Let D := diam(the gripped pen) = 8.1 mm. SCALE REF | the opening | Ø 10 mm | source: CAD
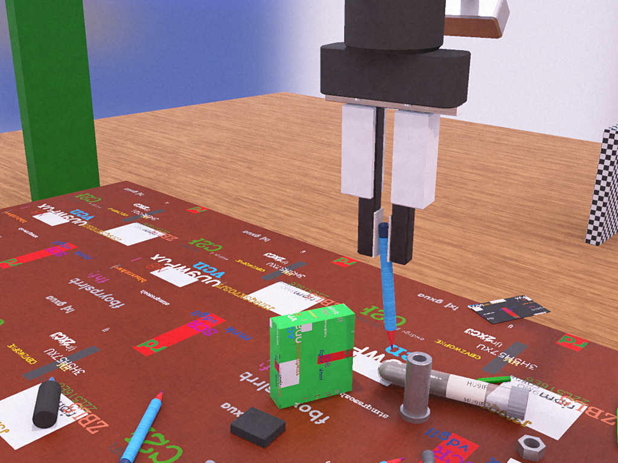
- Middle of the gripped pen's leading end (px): [392, 349]
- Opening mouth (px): [419, 357]
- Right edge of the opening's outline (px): [426, 358]
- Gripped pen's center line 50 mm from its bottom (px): [387, 283]
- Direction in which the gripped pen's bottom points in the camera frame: [0.09, 0.95, 0.28]
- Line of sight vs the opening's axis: 60°
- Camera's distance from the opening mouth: 50.3 cm

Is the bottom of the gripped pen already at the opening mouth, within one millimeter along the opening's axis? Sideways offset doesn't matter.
No
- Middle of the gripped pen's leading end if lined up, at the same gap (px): [420, 344]
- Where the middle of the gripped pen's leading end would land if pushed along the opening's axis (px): [391, 362]
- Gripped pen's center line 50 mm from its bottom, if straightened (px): [396, 285]

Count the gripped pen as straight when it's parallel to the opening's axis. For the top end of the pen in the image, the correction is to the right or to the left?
right

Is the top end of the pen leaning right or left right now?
Left

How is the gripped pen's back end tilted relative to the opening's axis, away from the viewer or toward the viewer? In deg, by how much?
Away, 3°

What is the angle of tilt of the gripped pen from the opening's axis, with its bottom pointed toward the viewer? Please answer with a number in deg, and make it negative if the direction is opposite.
3

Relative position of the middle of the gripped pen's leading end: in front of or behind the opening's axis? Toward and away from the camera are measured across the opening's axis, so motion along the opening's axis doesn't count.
In front

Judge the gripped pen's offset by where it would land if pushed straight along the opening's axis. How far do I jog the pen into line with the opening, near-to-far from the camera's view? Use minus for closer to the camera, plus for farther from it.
+11.0 mm

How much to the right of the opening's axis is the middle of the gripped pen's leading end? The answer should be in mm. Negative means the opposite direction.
-19.9

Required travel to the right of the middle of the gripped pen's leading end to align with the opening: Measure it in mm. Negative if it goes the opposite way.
19.9
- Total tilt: 7°
